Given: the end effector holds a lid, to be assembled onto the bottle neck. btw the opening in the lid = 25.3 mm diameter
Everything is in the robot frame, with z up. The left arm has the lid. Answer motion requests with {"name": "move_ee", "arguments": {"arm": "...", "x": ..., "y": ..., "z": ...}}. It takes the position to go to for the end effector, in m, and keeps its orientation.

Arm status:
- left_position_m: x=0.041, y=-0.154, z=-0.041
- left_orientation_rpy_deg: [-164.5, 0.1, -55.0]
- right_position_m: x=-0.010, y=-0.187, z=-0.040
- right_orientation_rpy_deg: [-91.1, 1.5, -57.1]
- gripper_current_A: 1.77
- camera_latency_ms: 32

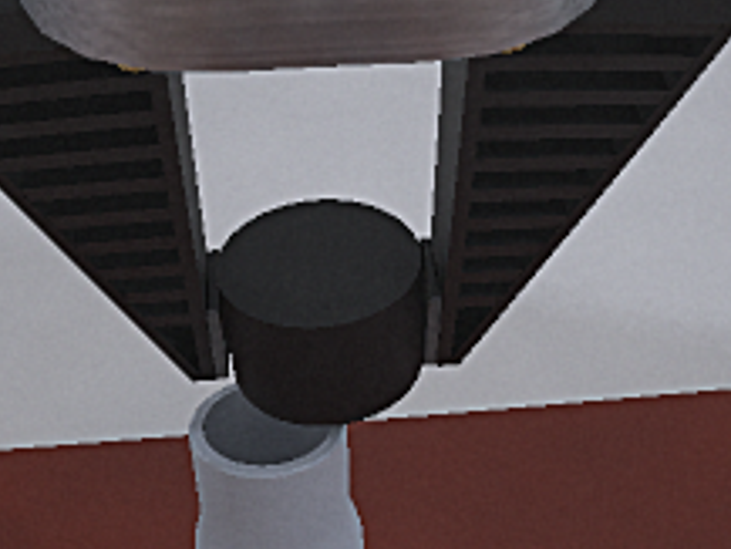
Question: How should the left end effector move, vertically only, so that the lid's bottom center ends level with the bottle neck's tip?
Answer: {"name": "move_ee", "arguments": {"arm": "left", "x": 0.041, "y": -0.154, "z": -0.049}}
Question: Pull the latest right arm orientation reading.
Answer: [-91.1, 1.5, -57.1]
